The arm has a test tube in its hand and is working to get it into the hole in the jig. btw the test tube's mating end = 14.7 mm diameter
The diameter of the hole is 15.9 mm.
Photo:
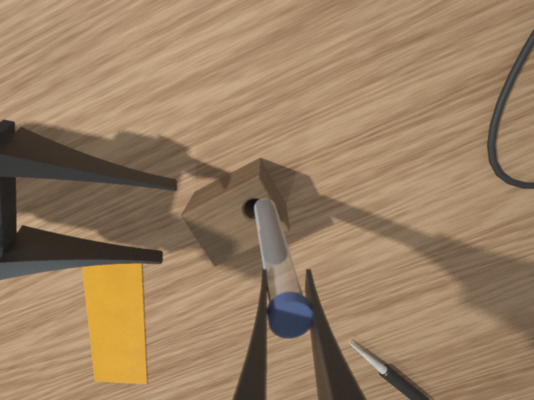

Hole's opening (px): [254, 209]
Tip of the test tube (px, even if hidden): [264, 207]
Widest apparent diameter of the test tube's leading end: 19 px
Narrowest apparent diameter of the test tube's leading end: 18 px
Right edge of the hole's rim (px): [266, 210]
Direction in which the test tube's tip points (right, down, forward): [-0.10, -0.37, 0.93]
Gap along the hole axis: 5.7 mm
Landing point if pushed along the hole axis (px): [264, 204]
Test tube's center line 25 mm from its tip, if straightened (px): [264, 222]
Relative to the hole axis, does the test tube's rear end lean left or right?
Right
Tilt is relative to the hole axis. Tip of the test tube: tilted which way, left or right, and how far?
6° to the left
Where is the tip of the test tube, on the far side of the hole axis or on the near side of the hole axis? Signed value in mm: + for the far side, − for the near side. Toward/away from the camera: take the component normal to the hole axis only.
-4.4
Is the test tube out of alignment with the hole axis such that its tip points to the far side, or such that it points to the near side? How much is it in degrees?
1° to the near side
